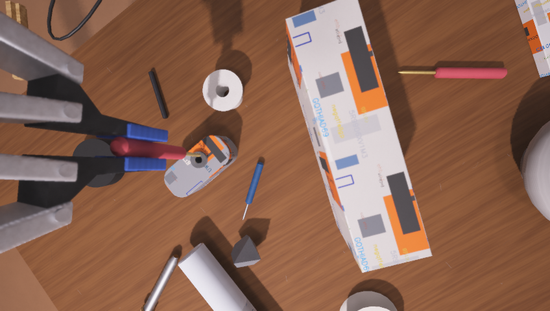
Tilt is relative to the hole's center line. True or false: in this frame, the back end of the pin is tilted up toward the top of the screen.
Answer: True

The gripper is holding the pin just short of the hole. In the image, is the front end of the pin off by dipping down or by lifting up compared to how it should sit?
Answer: down

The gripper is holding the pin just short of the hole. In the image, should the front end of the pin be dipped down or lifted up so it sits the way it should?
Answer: up

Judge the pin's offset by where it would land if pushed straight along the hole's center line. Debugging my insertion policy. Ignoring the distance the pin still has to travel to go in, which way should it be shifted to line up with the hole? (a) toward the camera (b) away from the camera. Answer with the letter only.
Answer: b

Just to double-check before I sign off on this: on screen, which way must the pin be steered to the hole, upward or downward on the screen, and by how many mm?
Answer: Downward, 3 mm
